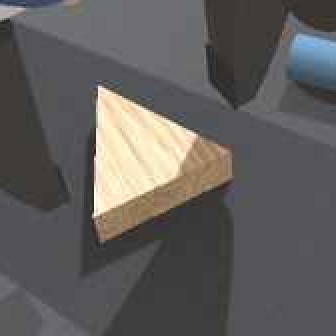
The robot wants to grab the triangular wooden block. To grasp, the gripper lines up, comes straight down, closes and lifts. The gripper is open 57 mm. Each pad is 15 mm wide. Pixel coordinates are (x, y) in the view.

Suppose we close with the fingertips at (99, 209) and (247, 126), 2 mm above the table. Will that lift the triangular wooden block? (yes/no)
no
